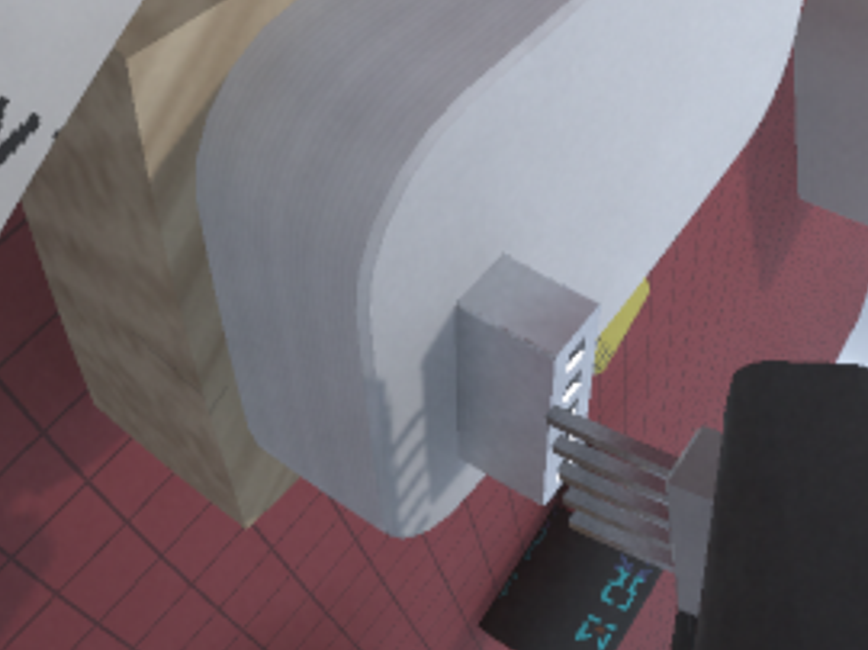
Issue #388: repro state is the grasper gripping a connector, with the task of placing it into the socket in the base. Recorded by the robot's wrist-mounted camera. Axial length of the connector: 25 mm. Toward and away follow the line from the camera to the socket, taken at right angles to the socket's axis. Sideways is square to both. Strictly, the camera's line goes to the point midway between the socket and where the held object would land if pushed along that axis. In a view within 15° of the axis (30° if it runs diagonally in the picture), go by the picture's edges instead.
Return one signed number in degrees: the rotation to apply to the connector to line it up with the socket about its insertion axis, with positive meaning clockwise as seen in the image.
3
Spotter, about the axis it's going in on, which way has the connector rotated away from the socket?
Counterclockwise
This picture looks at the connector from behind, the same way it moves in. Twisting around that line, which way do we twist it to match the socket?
Clockwise.
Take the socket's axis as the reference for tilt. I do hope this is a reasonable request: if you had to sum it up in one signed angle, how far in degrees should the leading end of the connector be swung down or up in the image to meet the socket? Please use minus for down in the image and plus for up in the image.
+3°
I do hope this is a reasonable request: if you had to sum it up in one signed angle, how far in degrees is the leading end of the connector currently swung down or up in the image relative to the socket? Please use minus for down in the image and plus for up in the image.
-3°
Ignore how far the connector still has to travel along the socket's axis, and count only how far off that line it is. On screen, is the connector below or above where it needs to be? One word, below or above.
below
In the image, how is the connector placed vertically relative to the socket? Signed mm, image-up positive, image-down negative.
-4 mm
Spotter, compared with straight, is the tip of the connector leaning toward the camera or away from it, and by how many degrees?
Away from the camera, 7°
